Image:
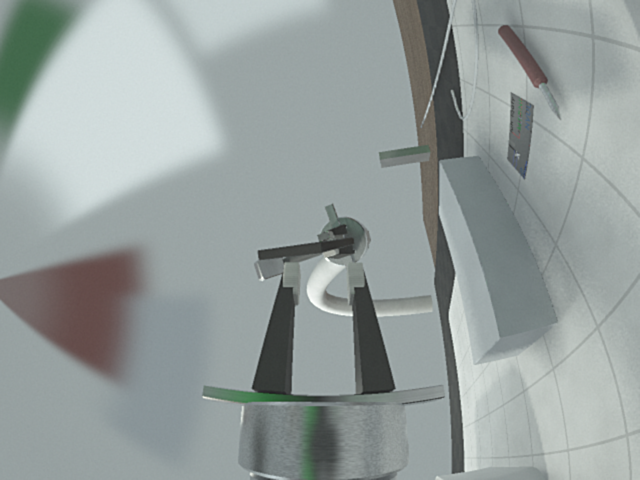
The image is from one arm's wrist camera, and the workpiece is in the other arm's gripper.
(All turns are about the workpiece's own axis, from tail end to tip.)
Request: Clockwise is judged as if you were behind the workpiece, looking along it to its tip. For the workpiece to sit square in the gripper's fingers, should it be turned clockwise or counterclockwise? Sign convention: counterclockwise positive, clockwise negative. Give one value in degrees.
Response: -11.6
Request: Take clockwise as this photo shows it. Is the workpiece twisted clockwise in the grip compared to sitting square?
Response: Yes
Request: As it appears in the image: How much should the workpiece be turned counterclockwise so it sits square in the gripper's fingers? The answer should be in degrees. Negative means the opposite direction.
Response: 11.6
